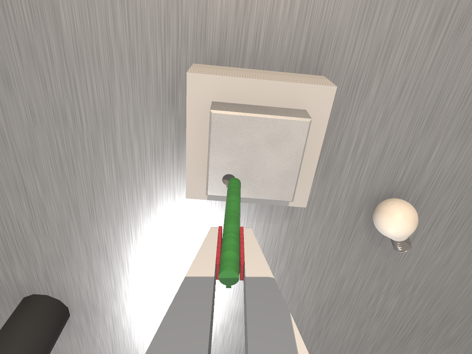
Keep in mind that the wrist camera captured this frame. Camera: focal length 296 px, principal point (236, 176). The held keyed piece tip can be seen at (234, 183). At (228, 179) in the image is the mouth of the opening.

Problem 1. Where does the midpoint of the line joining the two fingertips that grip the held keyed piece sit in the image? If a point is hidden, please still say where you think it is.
(230, 234)
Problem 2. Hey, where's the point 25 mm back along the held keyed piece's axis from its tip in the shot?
(233, 206)
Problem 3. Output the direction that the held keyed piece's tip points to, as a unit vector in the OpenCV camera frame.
[0.02, -0.44, 0.90]
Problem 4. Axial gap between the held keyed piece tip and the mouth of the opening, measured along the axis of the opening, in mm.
3.8 mm
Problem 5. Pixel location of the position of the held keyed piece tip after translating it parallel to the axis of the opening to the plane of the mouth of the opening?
(234, 180)
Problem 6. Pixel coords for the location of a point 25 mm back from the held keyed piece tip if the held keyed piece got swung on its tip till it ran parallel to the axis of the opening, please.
(234, 209)
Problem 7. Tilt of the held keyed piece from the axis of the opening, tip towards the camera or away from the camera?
away
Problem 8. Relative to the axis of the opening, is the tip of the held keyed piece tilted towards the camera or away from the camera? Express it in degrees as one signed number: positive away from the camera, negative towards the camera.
4
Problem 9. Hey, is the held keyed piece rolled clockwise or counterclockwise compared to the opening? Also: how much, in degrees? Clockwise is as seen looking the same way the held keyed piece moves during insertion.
counterclockwise, 4°
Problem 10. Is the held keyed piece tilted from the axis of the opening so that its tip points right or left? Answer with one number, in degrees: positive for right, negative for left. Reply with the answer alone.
1
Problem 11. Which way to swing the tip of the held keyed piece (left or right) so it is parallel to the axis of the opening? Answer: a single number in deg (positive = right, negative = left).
-1
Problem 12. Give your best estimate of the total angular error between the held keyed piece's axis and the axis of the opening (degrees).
4°
